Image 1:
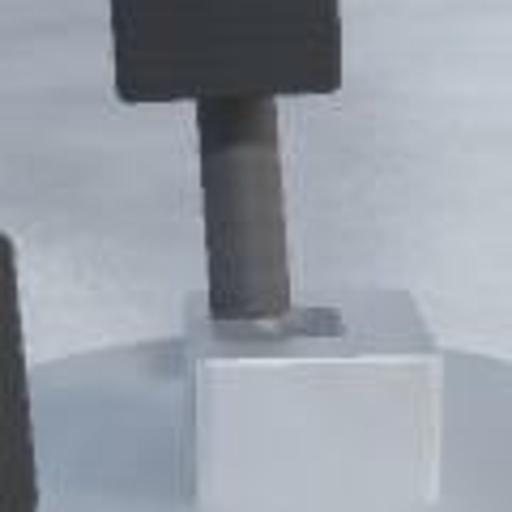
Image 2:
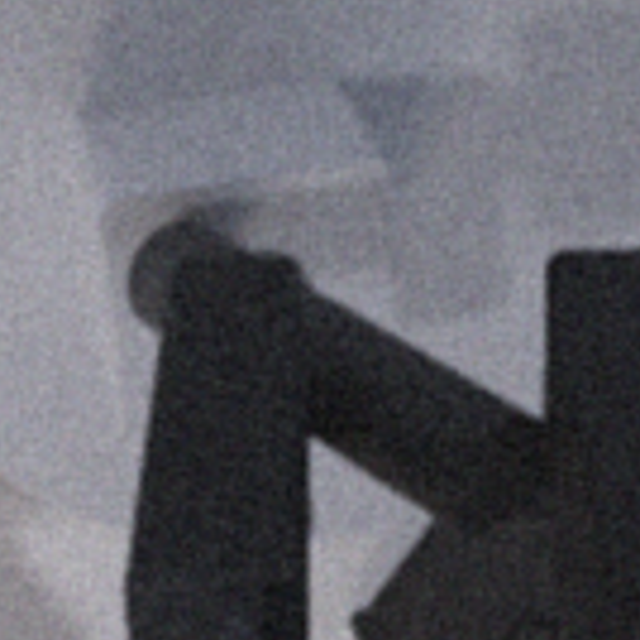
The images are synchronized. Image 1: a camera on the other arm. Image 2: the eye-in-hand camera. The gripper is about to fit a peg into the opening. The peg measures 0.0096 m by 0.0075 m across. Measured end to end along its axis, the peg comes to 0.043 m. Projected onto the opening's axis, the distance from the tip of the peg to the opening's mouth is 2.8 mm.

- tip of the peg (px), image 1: (258, 315)
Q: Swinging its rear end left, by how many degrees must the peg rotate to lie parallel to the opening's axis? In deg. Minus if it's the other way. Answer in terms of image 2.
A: 22
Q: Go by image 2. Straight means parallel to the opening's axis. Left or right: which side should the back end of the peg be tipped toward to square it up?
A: Left
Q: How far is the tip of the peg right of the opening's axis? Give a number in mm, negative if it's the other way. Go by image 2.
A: -5.0
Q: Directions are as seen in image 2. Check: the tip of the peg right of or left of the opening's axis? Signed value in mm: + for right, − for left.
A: -5.0
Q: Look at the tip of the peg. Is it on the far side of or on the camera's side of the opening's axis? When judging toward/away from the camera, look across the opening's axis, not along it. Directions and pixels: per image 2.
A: camera's side
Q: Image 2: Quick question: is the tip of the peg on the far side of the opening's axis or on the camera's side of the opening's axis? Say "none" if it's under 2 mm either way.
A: camera's side
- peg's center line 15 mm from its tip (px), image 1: (247, 167)
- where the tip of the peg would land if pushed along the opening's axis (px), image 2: (170, 259)
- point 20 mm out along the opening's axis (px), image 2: (308, 433)
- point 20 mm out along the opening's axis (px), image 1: (312, 133)
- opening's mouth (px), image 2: (255, 307)
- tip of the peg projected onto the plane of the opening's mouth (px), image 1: (258, 342)
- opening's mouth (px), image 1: (309, 322)
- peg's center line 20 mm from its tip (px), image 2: (316, 363)
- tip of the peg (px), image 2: (176, 275)
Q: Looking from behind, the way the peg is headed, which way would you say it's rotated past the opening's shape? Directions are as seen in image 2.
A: Counterclockwise.
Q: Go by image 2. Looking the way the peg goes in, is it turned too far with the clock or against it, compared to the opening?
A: Against it
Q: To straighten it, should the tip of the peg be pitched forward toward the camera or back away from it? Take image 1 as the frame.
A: The tip should be pitched back away from the camera.
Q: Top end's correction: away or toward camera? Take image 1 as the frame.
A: toward
